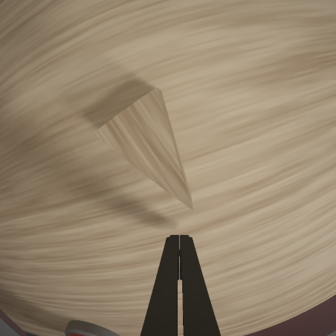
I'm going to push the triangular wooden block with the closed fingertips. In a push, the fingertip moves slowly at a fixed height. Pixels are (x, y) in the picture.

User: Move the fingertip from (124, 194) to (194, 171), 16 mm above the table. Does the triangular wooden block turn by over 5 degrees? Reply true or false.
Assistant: true
